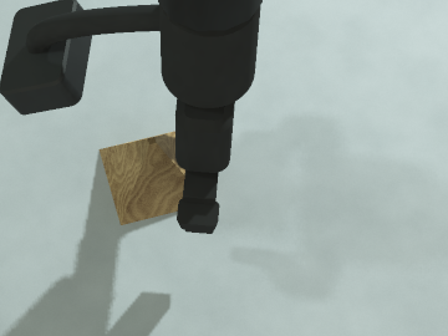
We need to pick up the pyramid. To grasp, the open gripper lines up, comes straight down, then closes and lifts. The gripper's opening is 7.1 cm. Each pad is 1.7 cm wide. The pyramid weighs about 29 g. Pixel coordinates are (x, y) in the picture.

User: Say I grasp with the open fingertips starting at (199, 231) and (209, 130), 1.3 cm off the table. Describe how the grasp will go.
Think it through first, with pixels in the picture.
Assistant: Way in: clear.
The fingers overlap it by 0.1 cm from their tips.
They meet a corner or a slope.
That's too steep for friction to hold.
Answer: It slips out of the fingers as they lift.
